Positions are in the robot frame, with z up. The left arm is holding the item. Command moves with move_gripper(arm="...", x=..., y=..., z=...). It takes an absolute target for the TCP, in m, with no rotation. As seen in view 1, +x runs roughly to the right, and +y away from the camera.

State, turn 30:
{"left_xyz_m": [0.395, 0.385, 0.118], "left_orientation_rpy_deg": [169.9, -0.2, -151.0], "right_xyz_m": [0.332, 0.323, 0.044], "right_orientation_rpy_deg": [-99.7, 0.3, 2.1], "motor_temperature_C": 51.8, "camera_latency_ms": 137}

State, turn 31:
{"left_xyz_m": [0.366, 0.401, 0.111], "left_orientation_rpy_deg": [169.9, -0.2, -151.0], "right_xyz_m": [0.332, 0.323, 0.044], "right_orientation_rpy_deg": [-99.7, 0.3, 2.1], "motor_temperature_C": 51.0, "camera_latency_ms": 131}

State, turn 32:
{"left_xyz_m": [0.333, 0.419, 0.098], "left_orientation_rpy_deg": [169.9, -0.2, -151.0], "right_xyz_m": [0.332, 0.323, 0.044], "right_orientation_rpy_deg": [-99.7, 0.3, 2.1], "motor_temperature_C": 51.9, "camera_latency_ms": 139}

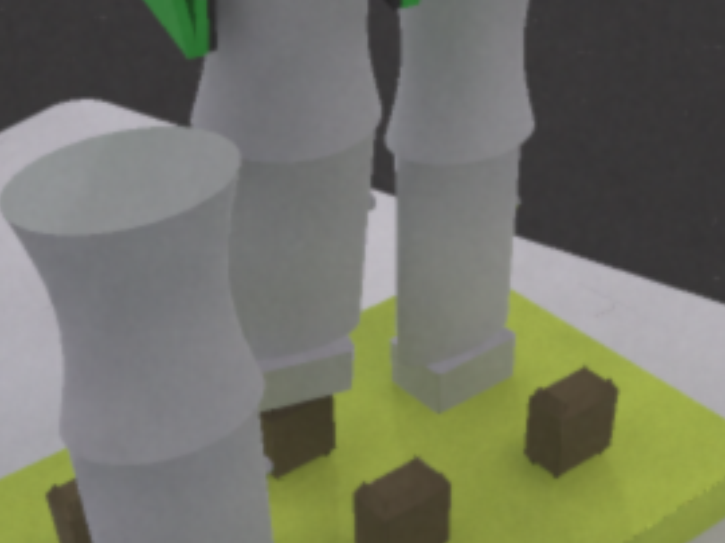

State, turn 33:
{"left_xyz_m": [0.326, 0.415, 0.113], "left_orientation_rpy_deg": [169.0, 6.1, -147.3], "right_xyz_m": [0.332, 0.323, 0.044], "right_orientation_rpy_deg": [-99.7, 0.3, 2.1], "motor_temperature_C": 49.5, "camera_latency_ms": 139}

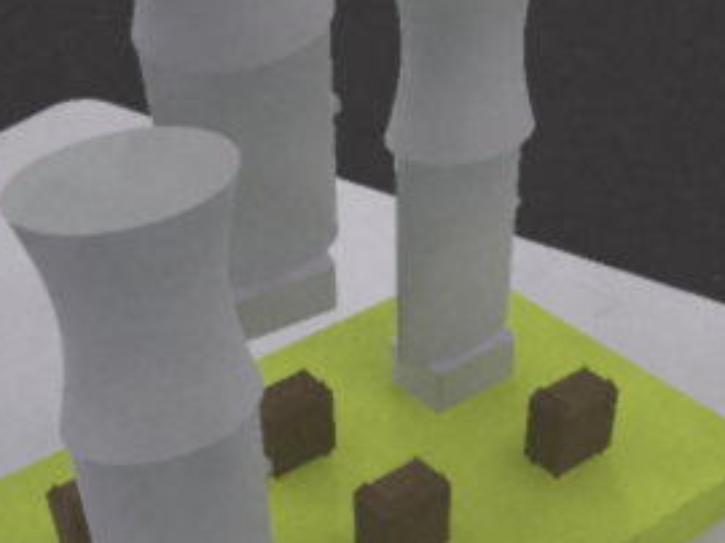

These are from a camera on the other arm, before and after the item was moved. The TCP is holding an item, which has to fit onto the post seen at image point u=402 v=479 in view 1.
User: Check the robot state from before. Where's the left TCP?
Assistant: [0.326, 0.415, 0.113]
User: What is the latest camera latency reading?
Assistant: 139 ms
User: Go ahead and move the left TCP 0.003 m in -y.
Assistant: move_gripper(arm="left", x=0.326, y=0.412, z=0.113)
